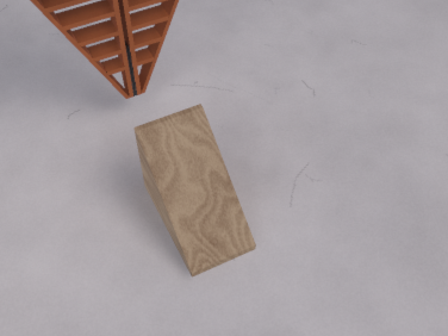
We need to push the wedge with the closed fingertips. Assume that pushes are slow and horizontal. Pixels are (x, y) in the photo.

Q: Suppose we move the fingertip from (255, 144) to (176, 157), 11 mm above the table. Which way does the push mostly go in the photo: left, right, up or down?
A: left

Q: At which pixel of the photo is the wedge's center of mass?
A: (189, 185)

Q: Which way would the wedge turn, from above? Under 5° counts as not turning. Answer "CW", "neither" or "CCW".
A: CCW
